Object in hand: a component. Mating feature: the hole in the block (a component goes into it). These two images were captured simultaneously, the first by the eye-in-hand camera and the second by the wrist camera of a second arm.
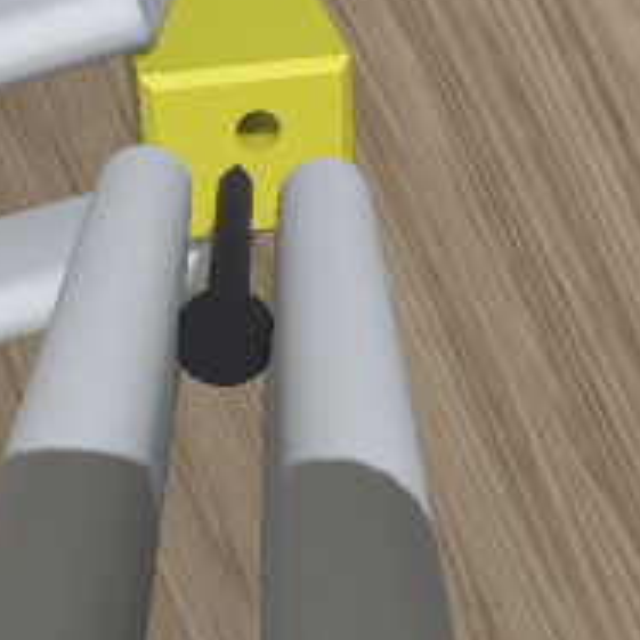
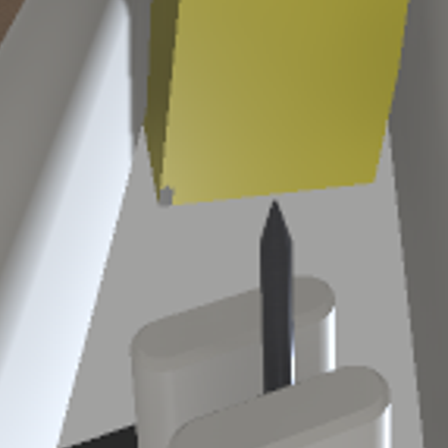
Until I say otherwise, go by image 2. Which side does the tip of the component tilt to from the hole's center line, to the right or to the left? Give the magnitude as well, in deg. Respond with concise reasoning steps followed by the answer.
Tip at (274, 201)
10 mm back along its center line: (277, 299)
If it were straight, that would be at (260, 287)
The difference has a component of 17.9 px to the right
At about 11.84 px/mm, that's 17.9 / 11.84 = 1.5 mm
Its tail end leans asin(1.5 / 10) = 9° that way, so its tip points to the left
Answer: left, 9°
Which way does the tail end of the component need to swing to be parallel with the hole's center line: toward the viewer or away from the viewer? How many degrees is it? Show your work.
Tip at (274, 201)
10 mm back along its center line: (277, 299)
If it were straight, that would be at (260, 287)
The difference has a component of 10.9 px toward the viewer
At about 9.79 px/mm, that's 10.9 / 9.79 = 1.1 mm
Its tail end leans asin(1.1 / 10) = 6° that way, so its tip points away from the viewer
Answer: away, 6°
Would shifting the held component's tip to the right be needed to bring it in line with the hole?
no
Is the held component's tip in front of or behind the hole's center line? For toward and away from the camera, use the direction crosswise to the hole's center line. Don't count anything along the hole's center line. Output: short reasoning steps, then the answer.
Image 2: tip at (274, 201), hole at (270, 111)
Image 1: tip at (236, 166), hole at (258, 131)
Let g be the gap along the axis, d the offset away from image 2's camera, and s the offset to the right in image 2
s ≈ 1.5 mm
In image 2 it looks 6.9 mm out along the axis: 0.75 g - 0.67 d + 0.01 s = 6.9
In image 1 it looks -2.5 mm across the axis (right is positive): 1.0 d - 0.08 s = -2.5
Solving: g = 7.1 mm, d = -2.4 mm
Answer: in front
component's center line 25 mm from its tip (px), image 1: (226, 319)
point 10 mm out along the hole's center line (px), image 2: (256, 202)
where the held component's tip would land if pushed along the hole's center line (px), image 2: (285, 135)
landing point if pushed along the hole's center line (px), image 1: (225, 128)
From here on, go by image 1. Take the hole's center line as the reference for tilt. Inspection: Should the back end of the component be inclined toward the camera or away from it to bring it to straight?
The back end should be inclined 8° away from the camera.
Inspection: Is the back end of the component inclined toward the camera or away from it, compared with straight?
The back end is inclined 8° toward the camera.
